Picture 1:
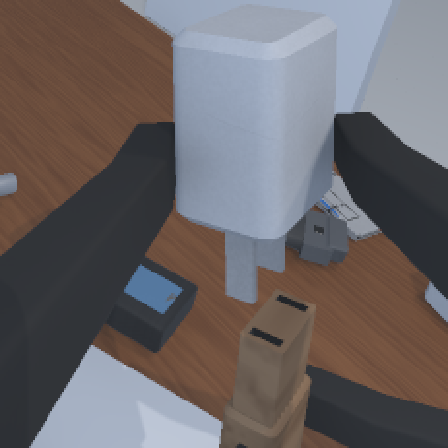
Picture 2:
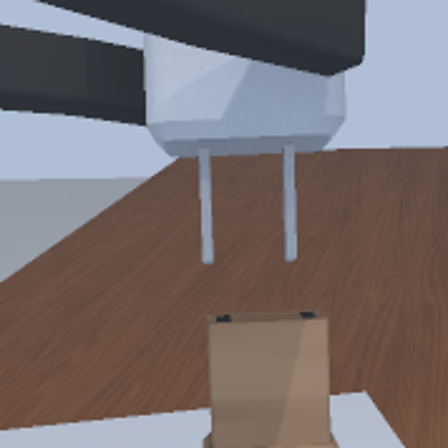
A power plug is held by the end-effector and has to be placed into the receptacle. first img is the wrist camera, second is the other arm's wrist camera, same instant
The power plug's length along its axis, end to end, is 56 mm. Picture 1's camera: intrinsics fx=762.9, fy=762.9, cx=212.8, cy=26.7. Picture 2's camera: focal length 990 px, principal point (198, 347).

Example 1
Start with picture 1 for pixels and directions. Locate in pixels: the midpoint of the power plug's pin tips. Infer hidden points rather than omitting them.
(256, 283)
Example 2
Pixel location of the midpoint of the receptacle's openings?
(279, 319)
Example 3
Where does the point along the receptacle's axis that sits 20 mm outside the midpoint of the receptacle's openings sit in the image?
(291, 238)
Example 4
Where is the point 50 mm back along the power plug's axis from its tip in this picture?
(257, 52)
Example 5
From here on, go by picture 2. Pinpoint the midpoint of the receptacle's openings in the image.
(265, 316)
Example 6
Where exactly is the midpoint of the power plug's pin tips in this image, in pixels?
(249, 262)
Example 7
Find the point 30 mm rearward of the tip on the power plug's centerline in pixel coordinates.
(243, 65)
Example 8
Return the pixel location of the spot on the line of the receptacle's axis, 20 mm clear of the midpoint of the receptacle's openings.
(261, 181)
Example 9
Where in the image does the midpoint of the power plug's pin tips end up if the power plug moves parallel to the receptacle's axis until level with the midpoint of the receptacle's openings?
(251, 312)
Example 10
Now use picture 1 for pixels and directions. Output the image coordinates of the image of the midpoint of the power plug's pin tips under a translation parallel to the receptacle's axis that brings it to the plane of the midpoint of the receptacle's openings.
(252, 313)
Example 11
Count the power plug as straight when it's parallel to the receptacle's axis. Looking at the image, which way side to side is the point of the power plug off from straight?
Right
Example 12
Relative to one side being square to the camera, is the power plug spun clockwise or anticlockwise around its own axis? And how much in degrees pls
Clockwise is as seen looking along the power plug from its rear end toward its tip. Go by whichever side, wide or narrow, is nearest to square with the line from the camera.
clockwise, 28°
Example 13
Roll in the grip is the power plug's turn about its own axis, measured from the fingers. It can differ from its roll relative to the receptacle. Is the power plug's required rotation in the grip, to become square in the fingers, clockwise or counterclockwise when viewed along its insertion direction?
Counterclockwise
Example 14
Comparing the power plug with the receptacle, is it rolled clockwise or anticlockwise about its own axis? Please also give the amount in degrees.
clockwise, 2°
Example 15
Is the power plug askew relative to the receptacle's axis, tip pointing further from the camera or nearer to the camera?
nearer
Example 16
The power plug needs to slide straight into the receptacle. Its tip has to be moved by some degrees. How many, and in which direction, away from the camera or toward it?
3 degrees, away from the camera.
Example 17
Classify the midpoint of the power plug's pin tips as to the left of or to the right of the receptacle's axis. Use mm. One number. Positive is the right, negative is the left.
-5.9
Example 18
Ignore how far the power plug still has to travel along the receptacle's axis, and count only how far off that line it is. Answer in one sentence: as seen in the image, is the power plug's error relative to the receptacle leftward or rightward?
Its error is leftward.
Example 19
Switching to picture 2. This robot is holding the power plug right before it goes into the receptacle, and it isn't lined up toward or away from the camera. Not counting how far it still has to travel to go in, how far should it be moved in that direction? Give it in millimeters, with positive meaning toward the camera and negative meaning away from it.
+5.5 mm
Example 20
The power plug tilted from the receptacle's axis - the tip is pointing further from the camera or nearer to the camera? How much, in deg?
nearer, 7°
